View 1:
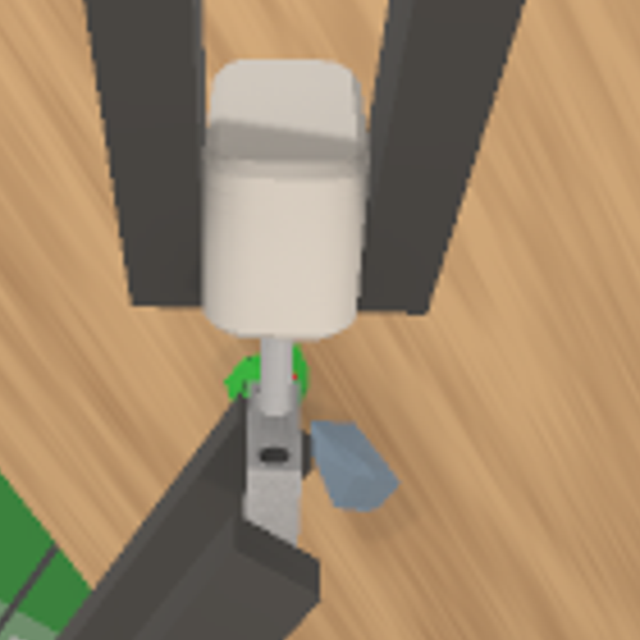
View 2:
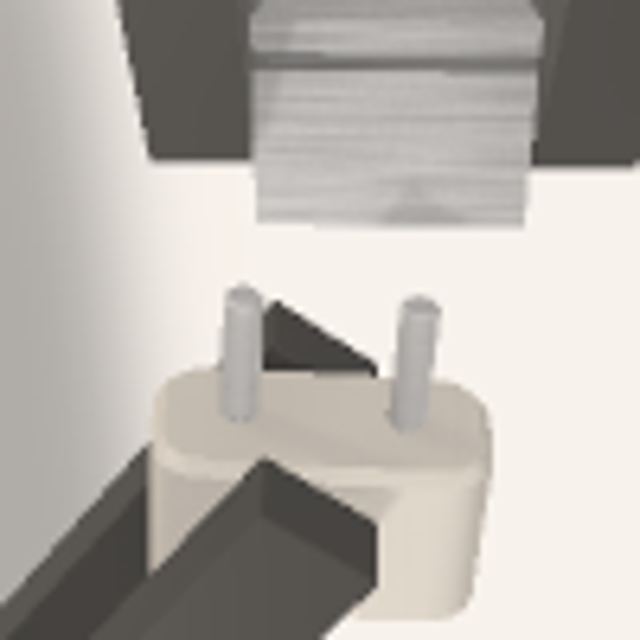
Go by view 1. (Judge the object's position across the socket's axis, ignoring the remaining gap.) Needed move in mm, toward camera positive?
-5.8 mm
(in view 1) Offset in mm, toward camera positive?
5.8 mm
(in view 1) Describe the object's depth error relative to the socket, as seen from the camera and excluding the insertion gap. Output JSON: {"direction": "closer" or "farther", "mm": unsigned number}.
{"direction": "closer", "mm": 5.8}
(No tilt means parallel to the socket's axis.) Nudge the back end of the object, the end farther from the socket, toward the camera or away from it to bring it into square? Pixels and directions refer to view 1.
Away from it
